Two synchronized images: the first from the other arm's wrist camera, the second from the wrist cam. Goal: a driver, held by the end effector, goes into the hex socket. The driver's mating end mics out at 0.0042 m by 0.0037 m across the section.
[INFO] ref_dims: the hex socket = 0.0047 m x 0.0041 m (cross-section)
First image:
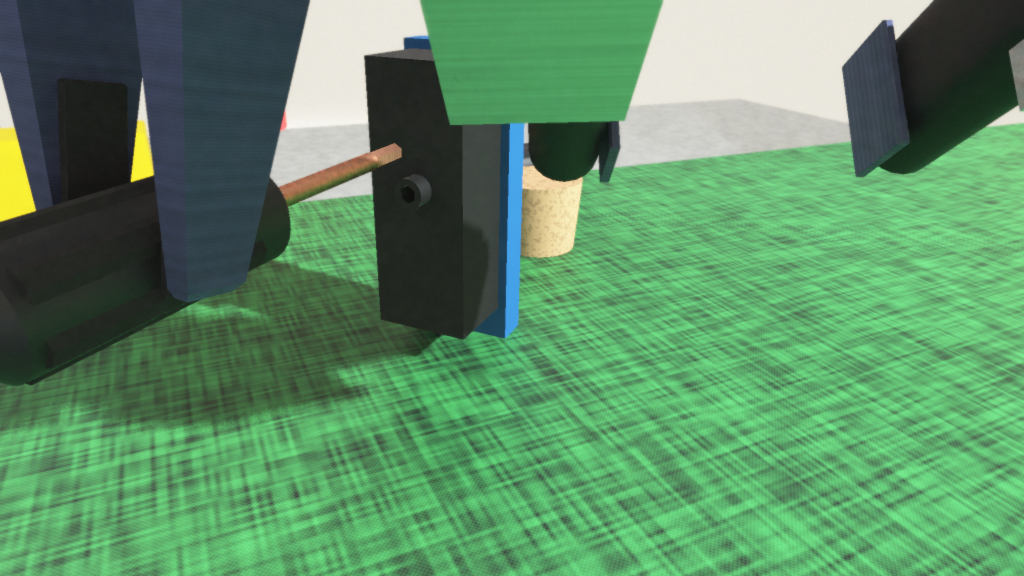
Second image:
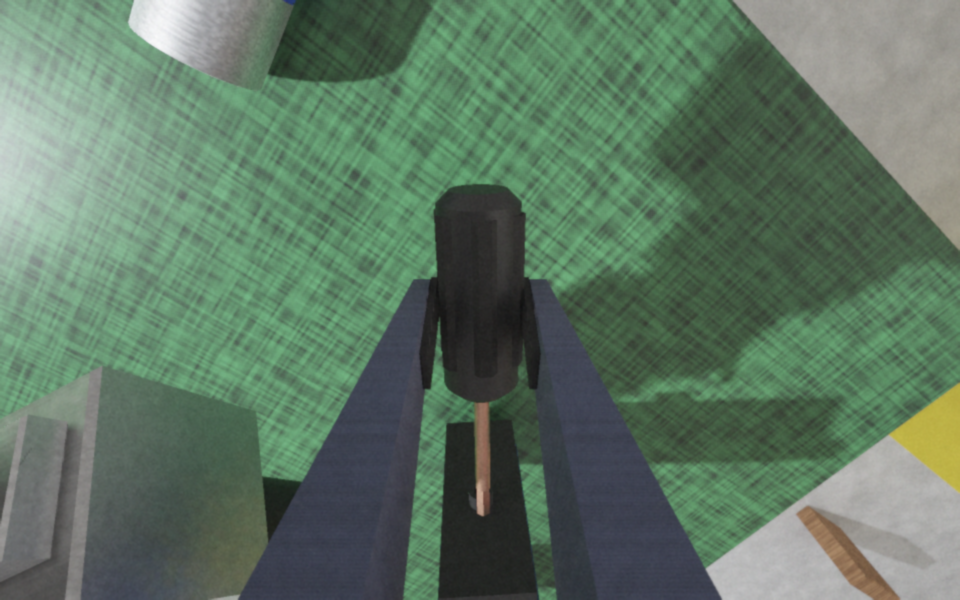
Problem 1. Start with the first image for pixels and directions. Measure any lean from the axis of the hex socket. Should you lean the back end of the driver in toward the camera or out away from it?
toward
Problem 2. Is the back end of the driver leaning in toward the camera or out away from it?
away
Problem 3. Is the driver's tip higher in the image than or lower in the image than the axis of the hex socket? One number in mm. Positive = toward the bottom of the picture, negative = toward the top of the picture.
-10.8
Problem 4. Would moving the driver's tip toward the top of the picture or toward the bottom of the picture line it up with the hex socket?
Down
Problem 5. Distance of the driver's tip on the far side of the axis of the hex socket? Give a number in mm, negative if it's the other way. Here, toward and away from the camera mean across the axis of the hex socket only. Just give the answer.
-4.6
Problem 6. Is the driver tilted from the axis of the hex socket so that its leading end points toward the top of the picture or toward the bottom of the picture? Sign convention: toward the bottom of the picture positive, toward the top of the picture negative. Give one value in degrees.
-1
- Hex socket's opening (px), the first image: (407, 194)
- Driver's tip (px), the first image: (395, 151)
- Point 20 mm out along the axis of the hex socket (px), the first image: (360, 217)
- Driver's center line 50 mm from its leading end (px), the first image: (238, 214)
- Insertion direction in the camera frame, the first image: [0.41, -0.37, 0.83]
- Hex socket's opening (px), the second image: (480, 489)
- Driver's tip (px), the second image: (483, 511)
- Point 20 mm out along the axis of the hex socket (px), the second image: (477, 442)
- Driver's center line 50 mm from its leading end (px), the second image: (481, 370)
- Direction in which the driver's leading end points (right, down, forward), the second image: [0.02, 0.92, 0.39]
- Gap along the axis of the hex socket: 3.5 mm
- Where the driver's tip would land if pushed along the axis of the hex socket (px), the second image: (483, 519)
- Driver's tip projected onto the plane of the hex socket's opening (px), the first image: (403, 148)
